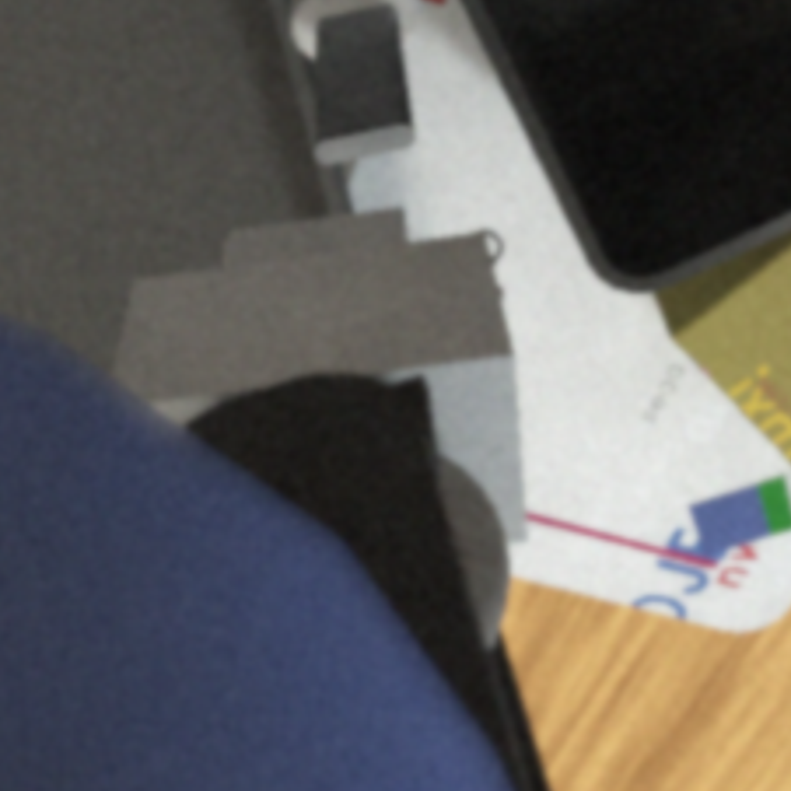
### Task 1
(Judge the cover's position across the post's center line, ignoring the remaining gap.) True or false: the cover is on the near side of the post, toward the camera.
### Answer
False
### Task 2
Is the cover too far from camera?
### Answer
Yes
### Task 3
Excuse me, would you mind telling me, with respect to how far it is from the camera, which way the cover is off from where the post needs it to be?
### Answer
Too far from the camera
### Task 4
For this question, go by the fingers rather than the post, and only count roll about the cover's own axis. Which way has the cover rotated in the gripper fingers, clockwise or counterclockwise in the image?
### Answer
Clockwise
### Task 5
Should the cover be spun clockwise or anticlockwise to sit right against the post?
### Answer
anticlockwise
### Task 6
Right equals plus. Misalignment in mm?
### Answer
-5.3 mm
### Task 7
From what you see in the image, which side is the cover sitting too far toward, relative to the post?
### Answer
The left
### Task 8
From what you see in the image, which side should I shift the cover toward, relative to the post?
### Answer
The right
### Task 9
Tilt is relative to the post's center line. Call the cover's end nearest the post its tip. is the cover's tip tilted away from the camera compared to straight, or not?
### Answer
yes
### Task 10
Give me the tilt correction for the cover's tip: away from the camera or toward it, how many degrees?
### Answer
Toward the camera, 3°
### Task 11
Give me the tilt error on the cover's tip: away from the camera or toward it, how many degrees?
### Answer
Away from the camera, 3°
